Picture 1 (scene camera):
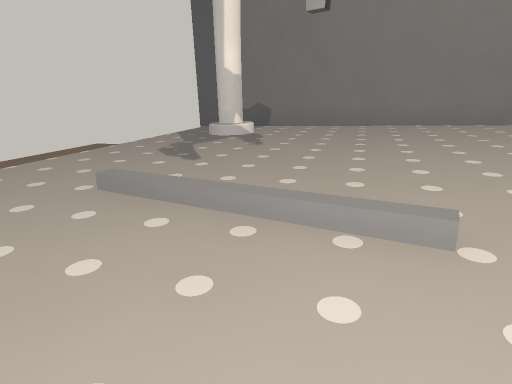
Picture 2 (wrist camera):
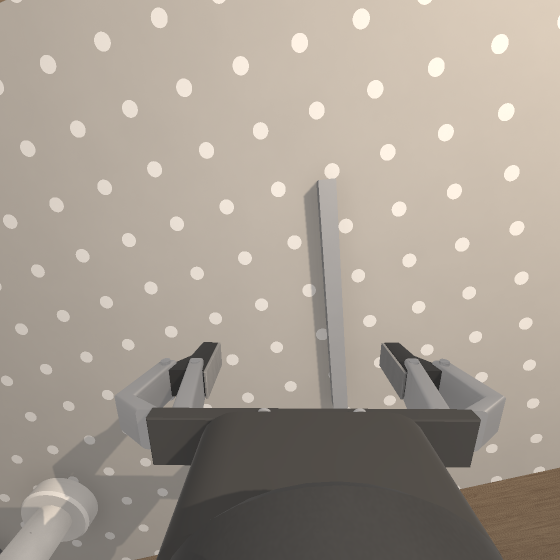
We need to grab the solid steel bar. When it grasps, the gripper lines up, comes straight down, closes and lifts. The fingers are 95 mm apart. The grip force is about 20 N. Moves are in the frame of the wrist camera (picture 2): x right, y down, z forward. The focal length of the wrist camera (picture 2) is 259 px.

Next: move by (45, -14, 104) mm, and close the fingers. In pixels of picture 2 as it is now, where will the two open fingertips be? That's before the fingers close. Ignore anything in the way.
(290, 310) and (385, 310)

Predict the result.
The fingers miss it, and close on air.
